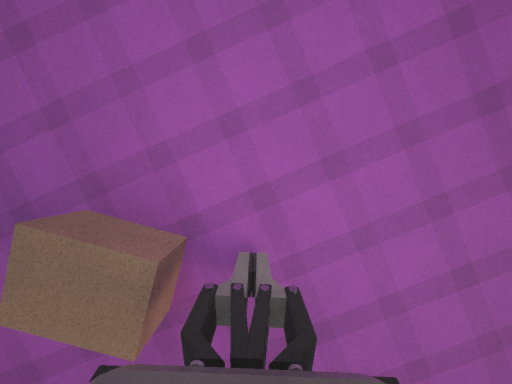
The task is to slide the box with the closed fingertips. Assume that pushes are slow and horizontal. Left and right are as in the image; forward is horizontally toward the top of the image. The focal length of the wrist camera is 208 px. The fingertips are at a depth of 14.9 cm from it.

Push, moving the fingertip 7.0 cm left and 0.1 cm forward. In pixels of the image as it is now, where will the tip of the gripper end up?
[156, 263]

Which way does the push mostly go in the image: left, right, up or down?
left

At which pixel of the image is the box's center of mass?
[106, 274]

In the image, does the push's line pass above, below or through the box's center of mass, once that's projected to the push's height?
Through it

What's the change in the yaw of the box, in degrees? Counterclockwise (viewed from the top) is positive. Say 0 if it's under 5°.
0
